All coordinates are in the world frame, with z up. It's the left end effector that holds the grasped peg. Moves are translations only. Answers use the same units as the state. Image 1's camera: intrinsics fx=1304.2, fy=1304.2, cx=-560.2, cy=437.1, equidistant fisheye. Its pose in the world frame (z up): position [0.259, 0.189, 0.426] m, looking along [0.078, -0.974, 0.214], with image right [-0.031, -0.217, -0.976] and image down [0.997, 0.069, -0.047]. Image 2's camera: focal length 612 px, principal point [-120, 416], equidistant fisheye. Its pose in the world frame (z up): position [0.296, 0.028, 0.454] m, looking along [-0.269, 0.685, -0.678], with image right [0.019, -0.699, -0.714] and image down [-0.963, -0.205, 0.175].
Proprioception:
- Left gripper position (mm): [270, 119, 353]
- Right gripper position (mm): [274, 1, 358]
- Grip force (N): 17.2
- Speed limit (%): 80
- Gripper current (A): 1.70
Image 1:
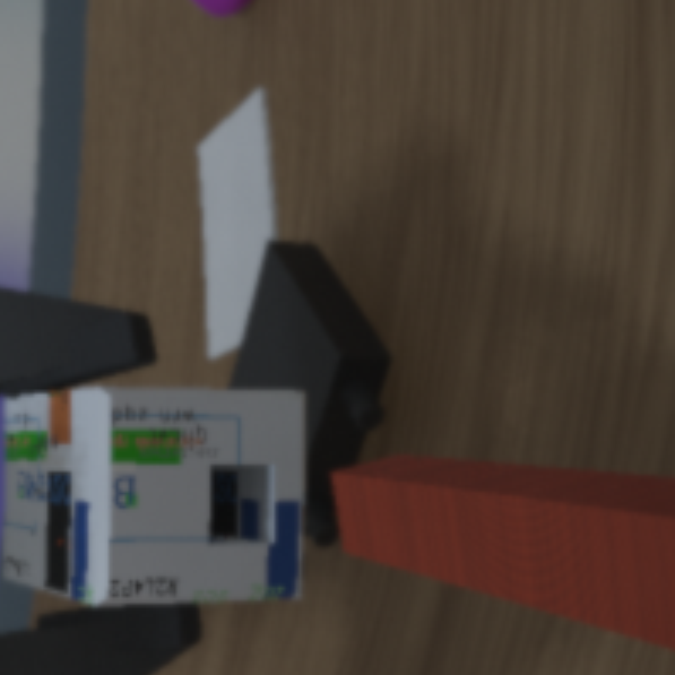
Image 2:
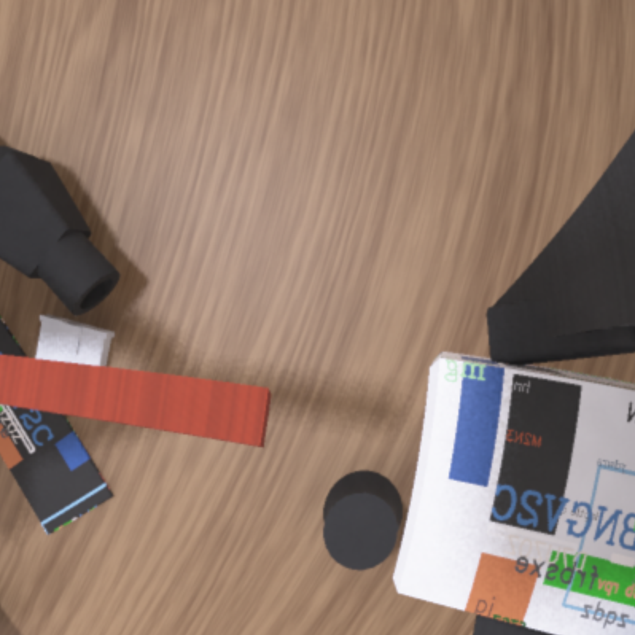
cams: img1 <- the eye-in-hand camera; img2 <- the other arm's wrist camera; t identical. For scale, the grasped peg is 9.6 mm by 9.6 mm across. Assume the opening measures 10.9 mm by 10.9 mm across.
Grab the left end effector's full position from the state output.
[270, 119, 353]
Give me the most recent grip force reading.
17.2 N
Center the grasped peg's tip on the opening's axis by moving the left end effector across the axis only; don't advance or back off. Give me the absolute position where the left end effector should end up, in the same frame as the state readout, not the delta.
[271, 119, 355]
